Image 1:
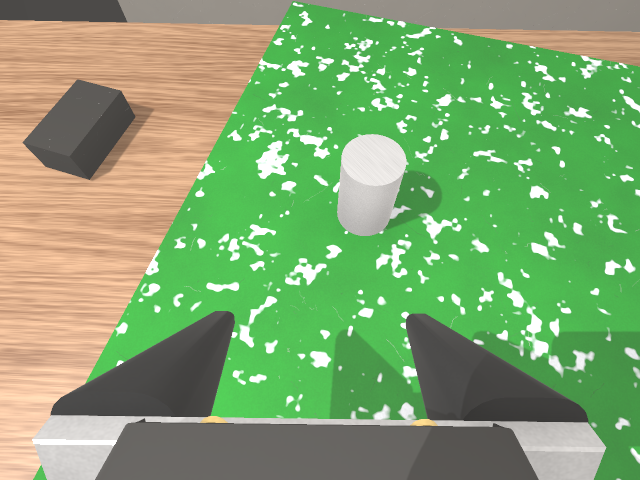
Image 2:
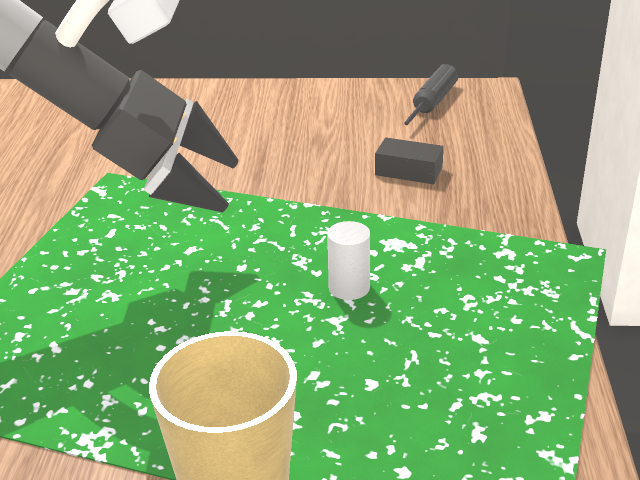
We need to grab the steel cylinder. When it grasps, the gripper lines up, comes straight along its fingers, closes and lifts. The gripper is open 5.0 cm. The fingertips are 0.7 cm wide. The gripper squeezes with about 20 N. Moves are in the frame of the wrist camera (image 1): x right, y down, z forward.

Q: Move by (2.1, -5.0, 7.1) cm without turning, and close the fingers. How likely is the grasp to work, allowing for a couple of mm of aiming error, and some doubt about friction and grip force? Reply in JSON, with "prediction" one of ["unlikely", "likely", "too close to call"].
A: {"prediction": "likely"}

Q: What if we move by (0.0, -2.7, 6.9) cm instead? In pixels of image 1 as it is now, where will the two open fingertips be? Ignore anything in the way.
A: (266, 232) and (374, 233)

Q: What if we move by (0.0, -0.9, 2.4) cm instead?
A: (249, 281) and (391, 283)
